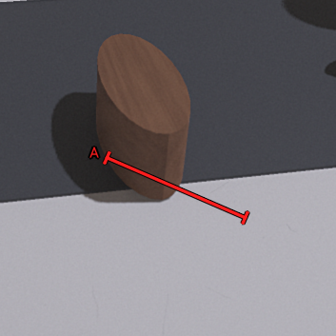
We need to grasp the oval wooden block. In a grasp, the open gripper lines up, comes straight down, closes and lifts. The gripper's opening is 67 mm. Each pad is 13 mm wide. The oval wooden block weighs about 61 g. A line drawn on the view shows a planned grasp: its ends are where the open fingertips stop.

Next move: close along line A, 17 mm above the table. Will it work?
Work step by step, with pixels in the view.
Open fingertips: (106, 157) and (245, 217)
Way in: clear.
The fingers overlap it by 20 mm from their tips.
They only catch its edge, so the first finger pushes it aside.
Answer: No.
